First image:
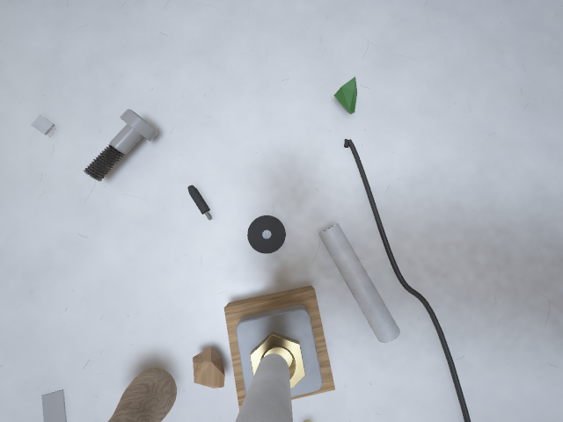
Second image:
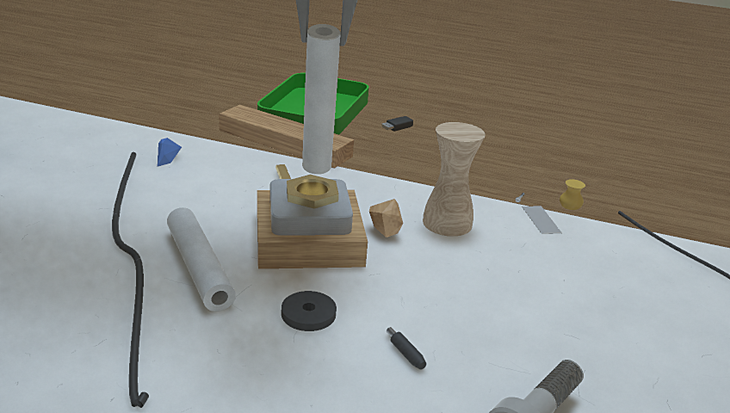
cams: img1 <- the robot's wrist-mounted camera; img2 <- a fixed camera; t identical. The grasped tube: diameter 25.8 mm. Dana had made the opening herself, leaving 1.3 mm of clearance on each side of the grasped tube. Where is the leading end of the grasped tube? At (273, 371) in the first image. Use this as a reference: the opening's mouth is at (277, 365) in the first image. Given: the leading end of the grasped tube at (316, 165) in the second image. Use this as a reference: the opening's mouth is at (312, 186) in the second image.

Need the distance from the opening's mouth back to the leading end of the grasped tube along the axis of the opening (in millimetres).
25.1 mm
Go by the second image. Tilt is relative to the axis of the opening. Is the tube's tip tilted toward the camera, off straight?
No.
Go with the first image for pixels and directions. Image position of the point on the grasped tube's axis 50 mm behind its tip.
(269, 393)
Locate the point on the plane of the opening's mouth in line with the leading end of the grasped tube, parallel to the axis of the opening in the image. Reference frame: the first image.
(273, 357)
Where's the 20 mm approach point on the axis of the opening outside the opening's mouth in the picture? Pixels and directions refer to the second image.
(313, 167)
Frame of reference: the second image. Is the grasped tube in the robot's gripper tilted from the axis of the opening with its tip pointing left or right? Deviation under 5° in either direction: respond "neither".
neither
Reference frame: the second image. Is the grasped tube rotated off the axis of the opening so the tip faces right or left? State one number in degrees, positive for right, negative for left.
-1
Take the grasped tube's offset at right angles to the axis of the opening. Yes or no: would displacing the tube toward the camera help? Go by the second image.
No
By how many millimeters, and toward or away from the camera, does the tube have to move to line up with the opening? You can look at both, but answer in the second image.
6.5 mm away from the camera.
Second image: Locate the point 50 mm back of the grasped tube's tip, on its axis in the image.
(319, 118)
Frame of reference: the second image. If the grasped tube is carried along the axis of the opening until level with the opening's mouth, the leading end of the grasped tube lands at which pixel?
(315, 190)
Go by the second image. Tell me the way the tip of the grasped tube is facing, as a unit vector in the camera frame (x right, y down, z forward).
[-0.09, 0.76, 0.65]
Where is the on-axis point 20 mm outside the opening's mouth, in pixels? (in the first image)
(277, 376)
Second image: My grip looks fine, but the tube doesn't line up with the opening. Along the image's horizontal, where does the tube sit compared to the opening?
To the right of it.
